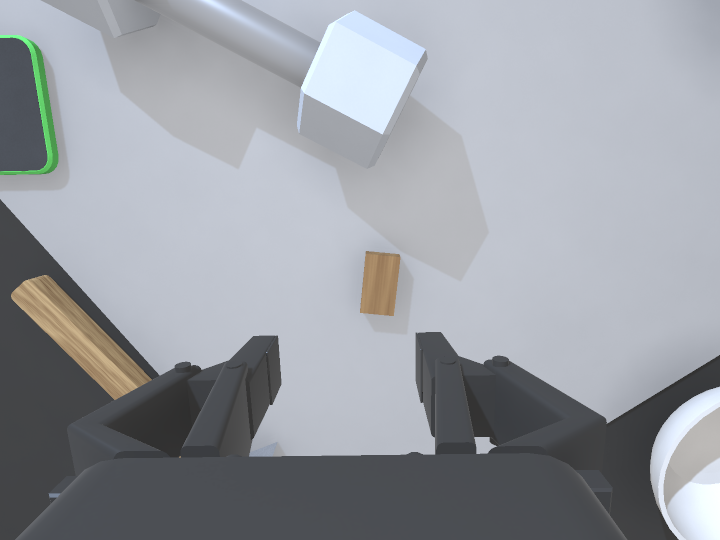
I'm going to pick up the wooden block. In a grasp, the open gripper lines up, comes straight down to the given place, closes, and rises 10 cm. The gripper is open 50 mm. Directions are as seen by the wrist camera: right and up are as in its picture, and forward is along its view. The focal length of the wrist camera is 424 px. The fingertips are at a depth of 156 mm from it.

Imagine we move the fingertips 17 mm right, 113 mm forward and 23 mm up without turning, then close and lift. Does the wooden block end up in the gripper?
Yes
